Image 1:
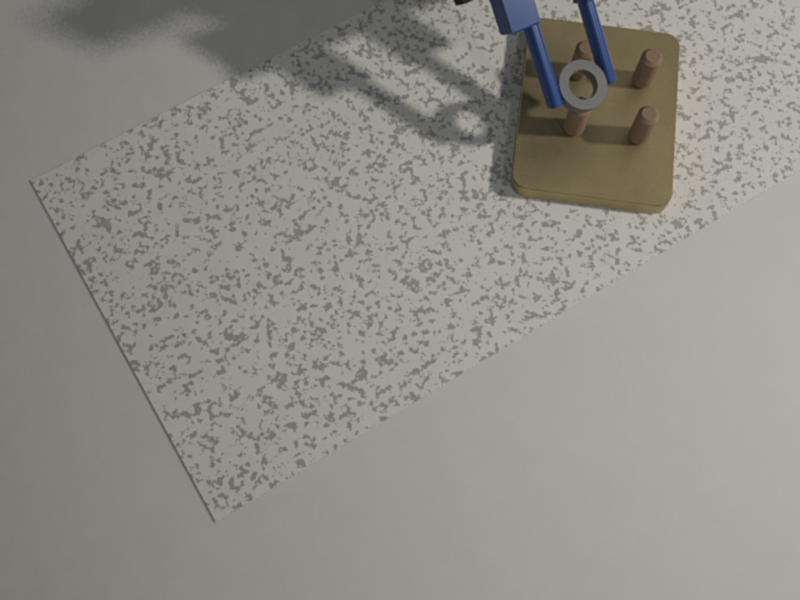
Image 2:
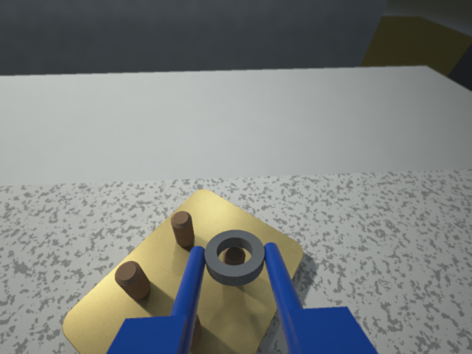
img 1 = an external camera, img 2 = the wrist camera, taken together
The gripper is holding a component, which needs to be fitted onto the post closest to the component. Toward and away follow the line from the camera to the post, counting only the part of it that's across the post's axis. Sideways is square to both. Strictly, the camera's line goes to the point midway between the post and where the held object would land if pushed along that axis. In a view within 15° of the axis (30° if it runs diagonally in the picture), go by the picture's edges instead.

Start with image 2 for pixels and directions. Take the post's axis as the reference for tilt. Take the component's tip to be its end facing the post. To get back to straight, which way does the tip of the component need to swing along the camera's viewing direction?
Away from the camera
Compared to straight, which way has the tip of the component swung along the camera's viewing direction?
Toward the camera
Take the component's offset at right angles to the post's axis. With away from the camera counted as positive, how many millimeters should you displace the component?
7 mm
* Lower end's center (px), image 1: (578, 88)
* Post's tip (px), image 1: (581, 104)
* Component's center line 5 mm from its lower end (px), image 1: (582, 85)
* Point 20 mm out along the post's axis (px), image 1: (588, 85)
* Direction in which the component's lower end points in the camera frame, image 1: [-0.21, 0.09, 0.97]
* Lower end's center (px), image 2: (234, 260)
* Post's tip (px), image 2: (234, 253)
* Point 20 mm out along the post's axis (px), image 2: (236, 235)
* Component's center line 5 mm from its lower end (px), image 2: (234, 253)
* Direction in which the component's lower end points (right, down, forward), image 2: [0.03, 0.86, 0.50]
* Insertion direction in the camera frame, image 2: [-0.05, 0.68, 0.73]
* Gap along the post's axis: 8 mm
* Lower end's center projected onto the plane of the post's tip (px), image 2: (234, 266)
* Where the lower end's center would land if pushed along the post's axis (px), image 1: (575, 95)
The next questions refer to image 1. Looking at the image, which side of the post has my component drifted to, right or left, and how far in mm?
Left, 5 mm
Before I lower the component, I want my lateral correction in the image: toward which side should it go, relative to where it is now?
The right.
